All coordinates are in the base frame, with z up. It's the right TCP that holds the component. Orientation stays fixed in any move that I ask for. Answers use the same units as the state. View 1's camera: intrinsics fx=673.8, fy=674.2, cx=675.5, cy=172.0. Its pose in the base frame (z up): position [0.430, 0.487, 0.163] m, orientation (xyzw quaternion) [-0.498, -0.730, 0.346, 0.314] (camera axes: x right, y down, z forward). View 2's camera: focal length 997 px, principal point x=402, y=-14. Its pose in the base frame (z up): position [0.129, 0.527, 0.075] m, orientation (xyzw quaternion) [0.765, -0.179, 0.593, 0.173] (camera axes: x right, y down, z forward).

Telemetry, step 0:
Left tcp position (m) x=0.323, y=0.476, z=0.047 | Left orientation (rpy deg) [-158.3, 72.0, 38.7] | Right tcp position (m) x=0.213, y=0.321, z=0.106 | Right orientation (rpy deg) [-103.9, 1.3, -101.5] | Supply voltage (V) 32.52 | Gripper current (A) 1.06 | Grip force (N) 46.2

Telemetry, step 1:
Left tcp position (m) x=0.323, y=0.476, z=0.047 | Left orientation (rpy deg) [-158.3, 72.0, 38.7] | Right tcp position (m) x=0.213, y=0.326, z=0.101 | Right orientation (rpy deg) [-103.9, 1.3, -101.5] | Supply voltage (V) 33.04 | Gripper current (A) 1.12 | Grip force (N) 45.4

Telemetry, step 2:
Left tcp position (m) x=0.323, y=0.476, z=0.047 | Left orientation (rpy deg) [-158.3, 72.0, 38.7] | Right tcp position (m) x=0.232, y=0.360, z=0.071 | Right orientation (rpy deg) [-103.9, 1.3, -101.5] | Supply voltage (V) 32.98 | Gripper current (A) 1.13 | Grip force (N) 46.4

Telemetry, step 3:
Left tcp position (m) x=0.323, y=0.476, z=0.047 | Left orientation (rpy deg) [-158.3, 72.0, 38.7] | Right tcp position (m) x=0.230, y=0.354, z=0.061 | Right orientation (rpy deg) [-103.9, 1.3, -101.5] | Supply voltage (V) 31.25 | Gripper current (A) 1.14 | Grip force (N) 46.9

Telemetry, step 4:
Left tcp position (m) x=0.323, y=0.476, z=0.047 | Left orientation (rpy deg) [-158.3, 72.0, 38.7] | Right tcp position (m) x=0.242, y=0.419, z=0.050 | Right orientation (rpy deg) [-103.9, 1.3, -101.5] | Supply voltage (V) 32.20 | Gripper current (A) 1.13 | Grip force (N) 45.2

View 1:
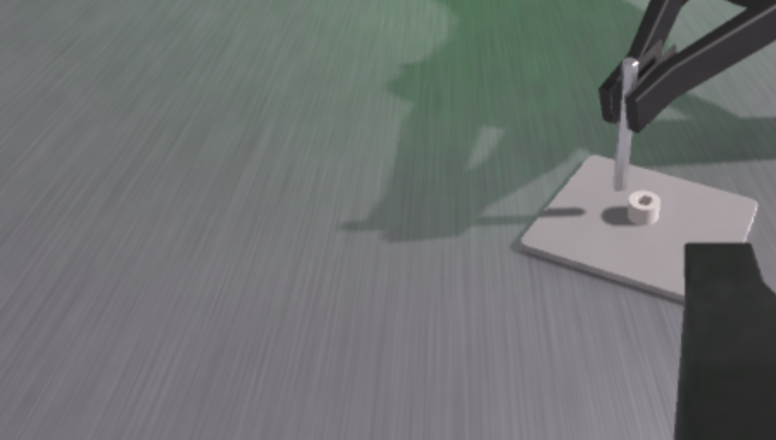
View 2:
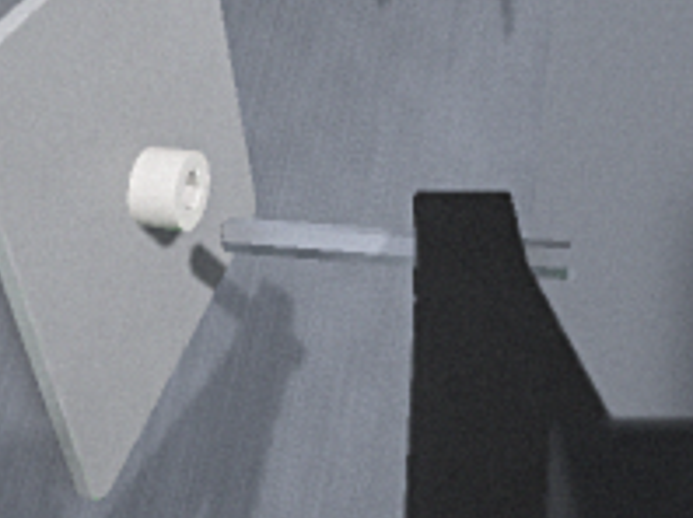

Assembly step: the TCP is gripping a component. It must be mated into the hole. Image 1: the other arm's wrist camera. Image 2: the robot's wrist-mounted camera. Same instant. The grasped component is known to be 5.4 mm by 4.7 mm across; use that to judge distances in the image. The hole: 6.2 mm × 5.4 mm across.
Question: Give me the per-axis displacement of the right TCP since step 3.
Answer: x=0.012, y=0.065, z=-0.011
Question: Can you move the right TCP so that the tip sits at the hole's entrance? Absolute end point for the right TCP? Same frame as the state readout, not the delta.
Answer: x=0.240, y=0.429, z=0.047
